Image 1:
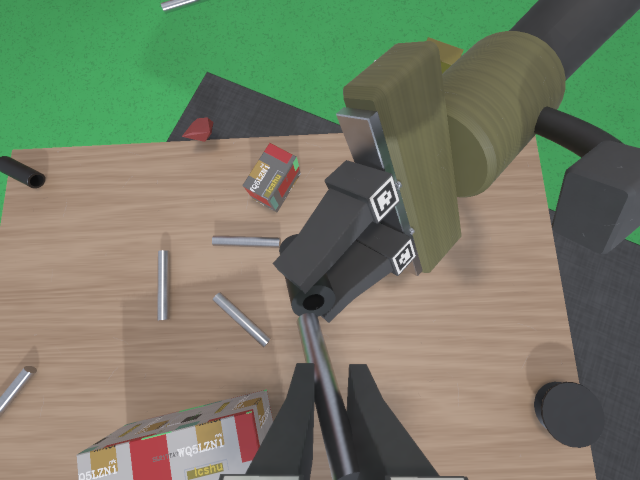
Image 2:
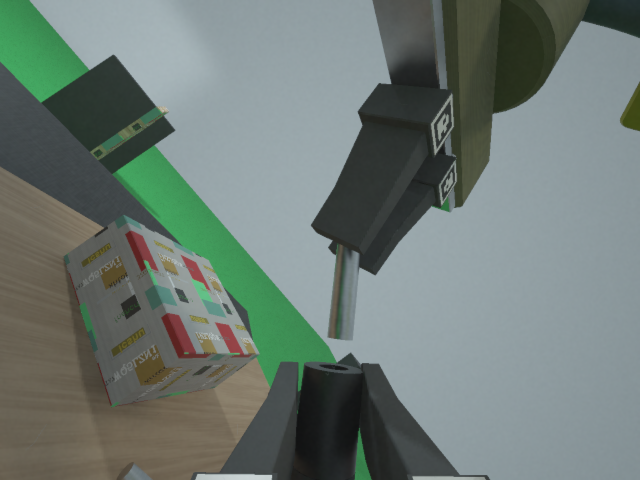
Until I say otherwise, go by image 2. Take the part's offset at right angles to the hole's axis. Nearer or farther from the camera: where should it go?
nearer
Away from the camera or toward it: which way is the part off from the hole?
away
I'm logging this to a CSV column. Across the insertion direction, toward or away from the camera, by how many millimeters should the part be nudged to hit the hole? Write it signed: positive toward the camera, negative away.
5
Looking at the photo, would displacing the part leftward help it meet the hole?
Yes
